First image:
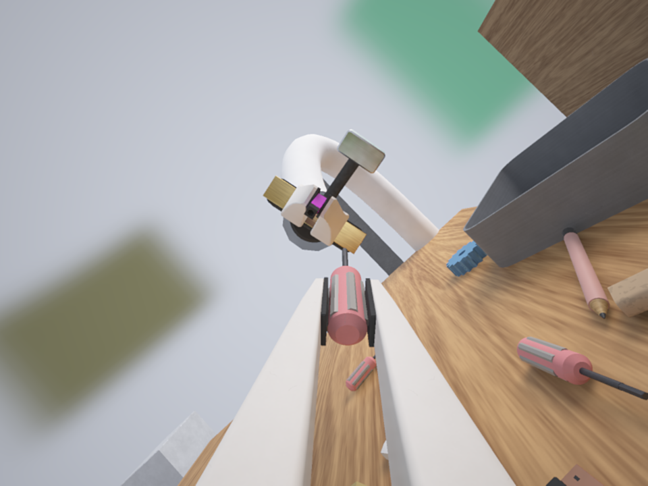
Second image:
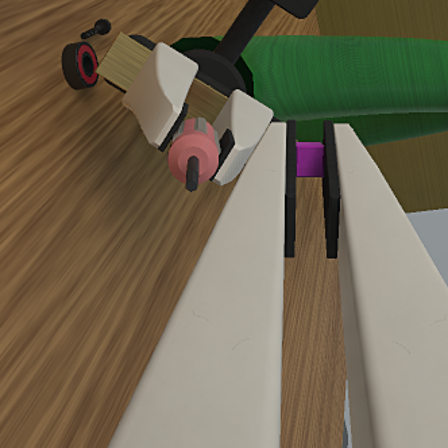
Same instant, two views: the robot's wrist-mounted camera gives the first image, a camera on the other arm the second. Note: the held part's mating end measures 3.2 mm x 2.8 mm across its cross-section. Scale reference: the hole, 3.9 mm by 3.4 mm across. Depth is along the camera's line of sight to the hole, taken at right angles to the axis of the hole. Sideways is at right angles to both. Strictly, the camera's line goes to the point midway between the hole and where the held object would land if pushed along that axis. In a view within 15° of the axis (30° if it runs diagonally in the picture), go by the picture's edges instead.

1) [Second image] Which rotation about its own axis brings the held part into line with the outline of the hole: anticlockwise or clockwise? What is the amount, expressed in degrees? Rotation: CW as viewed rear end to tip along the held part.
8.3 degrees clockwise
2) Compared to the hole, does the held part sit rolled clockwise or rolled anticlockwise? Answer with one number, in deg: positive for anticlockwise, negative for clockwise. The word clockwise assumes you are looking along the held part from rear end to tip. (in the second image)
8.3
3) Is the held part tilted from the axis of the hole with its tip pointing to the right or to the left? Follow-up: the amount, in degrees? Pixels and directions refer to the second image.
7.5 degrees right
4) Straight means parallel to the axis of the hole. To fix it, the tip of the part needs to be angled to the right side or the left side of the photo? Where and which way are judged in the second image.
It needs to be angled to the left side.
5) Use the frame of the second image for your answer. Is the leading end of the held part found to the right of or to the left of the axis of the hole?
Left
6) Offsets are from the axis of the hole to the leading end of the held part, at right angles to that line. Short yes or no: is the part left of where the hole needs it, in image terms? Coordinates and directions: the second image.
Yes
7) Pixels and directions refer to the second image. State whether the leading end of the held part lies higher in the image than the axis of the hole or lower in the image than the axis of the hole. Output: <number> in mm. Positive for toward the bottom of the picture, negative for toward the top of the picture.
7.3
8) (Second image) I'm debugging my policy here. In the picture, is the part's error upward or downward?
Downward
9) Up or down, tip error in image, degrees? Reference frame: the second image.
Down 6.8°
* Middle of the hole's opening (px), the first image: [310, 212]
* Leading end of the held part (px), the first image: [344, 250]
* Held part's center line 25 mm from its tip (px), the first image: [345, 270]
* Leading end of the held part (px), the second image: [191, 185]
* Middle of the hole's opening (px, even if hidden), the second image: [306, 154]
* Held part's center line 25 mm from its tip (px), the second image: [193, 165]
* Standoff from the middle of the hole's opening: 0.4 mm
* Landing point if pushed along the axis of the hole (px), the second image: [191, 185]
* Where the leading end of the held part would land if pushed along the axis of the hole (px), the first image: [344, 249]
